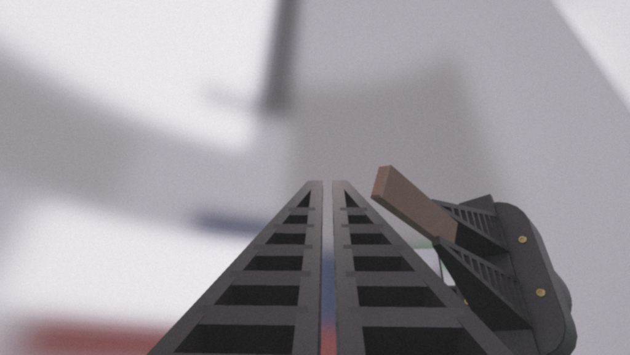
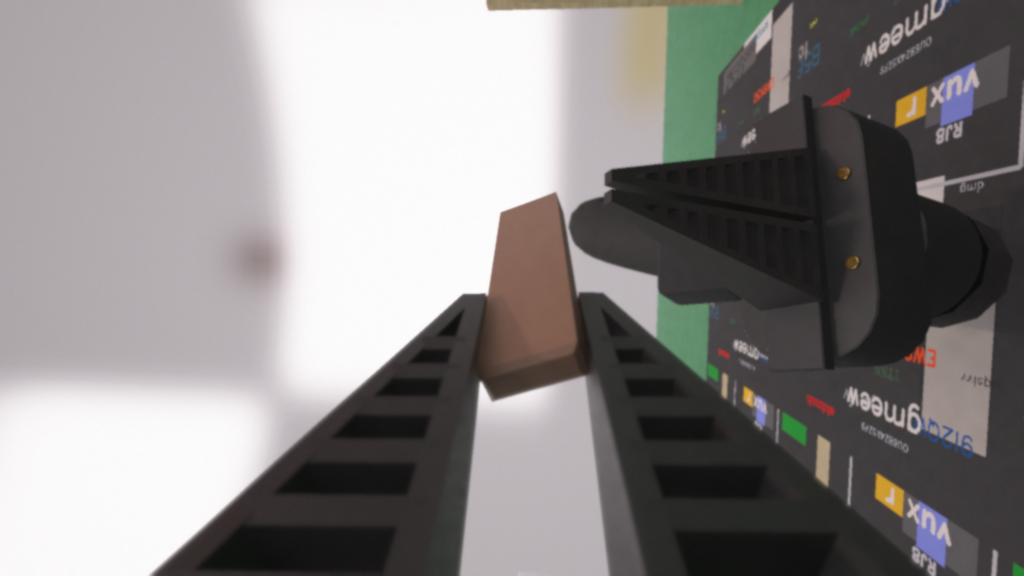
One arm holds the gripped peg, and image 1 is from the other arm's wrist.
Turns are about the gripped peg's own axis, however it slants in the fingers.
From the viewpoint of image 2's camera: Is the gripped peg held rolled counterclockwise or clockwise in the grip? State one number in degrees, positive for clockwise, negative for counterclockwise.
-20
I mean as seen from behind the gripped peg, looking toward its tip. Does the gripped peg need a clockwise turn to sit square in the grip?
yes
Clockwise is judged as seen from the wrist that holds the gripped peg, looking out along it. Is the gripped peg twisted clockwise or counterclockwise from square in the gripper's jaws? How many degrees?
counterclockwise, 20°
